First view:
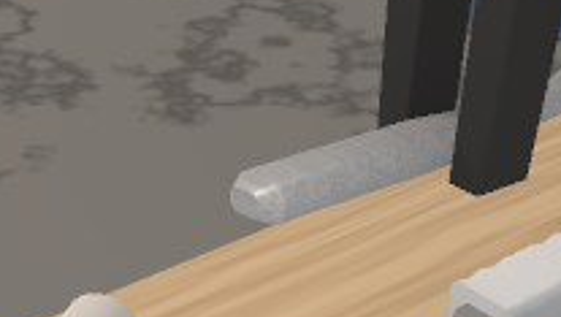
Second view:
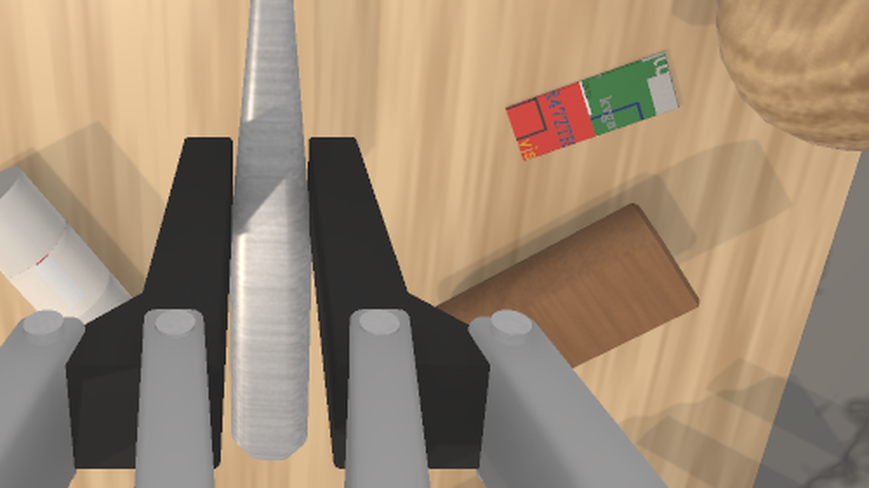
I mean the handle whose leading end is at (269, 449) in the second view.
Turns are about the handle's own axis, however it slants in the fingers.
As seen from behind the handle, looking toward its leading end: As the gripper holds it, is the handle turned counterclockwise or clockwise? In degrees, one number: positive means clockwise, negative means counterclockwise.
4
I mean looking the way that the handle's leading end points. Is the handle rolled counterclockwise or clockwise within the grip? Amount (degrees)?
Clockwise, 4 degrees
